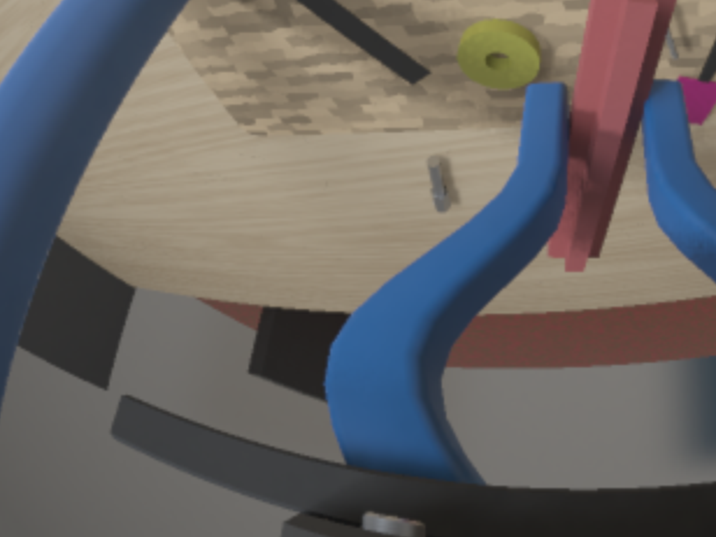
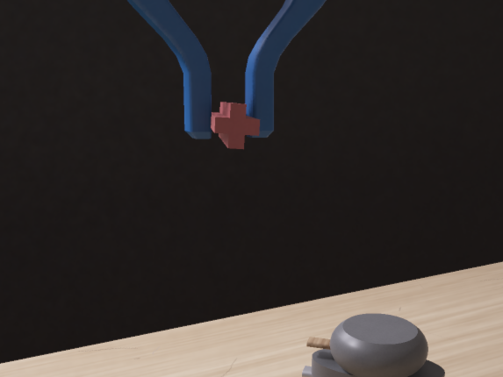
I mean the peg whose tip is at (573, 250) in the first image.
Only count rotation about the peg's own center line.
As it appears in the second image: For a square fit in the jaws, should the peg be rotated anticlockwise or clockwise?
anticlockwise

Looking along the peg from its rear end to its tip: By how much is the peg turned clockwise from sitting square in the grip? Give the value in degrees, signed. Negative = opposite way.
-4
